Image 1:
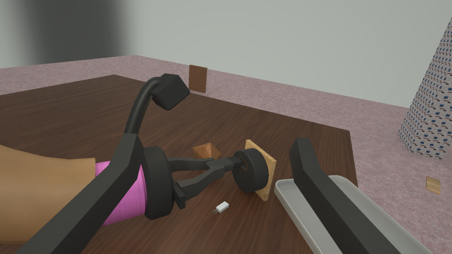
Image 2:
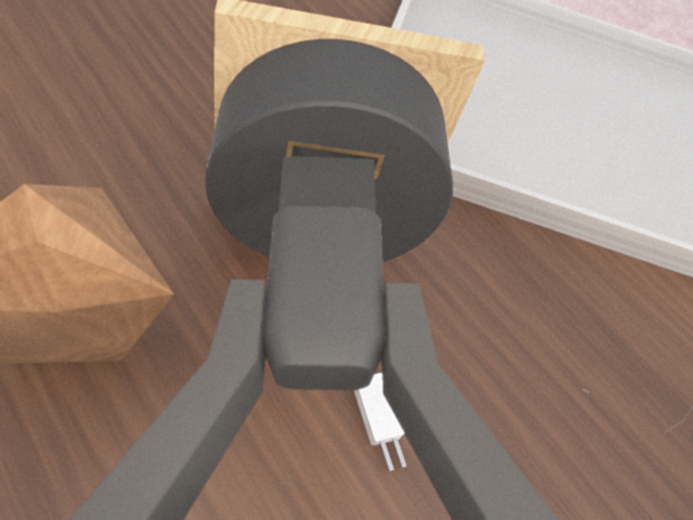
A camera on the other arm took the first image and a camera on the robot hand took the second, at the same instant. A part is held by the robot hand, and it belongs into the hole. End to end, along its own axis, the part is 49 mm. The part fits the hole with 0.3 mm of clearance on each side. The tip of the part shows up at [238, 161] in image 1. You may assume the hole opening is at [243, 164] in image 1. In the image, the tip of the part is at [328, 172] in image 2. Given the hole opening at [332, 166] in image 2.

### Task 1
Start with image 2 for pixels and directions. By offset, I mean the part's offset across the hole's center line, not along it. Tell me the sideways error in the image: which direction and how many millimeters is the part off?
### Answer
Left, 1 mm

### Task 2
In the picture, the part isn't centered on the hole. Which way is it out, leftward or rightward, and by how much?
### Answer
Leftward, 1 mm

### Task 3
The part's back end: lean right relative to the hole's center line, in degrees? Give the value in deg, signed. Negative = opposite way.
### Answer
1

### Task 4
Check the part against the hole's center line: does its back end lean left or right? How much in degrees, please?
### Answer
Right, 1°

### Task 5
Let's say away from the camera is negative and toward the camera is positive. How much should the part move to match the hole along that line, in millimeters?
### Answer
-5 mm

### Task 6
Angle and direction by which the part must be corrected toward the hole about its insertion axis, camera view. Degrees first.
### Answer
8° clockwise

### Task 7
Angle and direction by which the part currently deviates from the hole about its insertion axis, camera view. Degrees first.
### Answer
8° counterclockwise

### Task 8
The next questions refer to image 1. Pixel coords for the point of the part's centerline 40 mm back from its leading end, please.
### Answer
[213, 167]

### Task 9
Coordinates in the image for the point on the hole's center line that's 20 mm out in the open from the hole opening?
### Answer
[231, 167]

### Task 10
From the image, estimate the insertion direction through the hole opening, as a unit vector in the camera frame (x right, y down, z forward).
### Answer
[0.86, -0.12, 0.49]

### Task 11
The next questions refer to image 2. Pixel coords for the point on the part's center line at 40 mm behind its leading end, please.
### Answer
[324, 332]

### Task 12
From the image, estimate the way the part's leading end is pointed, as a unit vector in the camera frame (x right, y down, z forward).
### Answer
[0.00, -0.81, 0.59]

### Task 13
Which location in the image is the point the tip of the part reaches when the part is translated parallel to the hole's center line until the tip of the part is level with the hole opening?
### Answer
[329, 150]

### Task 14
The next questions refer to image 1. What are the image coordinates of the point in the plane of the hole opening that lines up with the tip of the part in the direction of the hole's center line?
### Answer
[242, 160]
